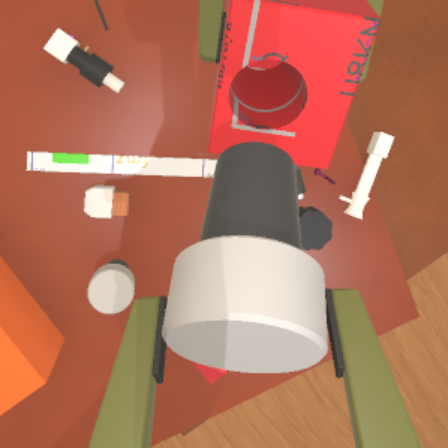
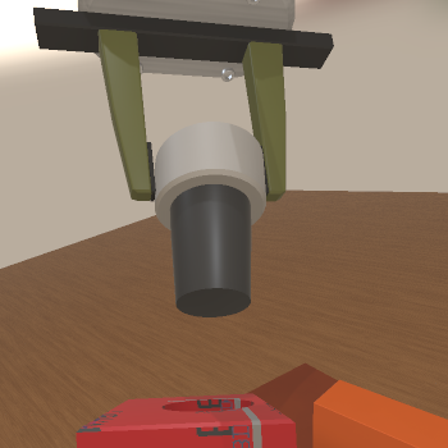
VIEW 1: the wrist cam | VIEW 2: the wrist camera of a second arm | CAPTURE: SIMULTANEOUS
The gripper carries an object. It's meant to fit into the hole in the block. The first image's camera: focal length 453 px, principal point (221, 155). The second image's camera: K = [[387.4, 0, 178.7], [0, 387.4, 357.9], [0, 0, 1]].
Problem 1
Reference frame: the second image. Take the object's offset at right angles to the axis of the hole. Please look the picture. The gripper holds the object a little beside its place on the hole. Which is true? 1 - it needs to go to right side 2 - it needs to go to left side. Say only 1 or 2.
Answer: 2

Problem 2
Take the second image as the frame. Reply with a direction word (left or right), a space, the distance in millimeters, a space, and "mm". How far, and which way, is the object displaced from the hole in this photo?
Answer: right 3 mm

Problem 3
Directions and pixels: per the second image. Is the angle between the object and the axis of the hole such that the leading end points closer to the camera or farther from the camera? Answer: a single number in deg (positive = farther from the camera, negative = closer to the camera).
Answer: -15

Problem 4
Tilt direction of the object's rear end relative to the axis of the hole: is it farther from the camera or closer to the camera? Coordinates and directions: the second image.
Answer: Farther

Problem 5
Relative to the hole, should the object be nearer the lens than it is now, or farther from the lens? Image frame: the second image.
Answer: Nearer

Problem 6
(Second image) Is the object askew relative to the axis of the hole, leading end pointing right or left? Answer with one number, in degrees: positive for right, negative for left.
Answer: -1

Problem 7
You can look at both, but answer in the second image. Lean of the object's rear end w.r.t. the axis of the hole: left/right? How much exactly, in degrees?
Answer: 1° right
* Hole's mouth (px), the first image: (267, 96)
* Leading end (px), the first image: (255, 168)
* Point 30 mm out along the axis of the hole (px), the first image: (273, 152)
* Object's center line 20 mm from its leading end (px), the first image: (250, 233)
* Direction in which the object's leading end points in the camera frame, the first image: [0.10, -0.76, 0.64]
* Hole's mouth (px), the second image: (207, 404)
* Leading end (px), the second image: (213, 304)
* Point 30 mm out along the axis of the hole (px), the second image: (201, 289)
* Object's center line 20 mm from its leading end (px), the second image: (210, 240)
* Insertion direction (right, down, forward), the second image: [0.05, 1.00, 0.00]
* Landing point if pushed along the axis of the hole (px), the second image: (218, 400)
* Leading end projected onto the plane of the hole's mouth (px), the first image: (253, 116)

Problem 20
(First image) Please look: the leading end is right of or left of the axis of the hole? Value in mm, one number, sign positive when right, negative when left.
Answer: -5

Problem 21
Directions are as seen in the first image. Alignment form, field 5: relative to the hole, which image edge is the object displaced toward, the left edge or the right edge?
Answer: Left edge
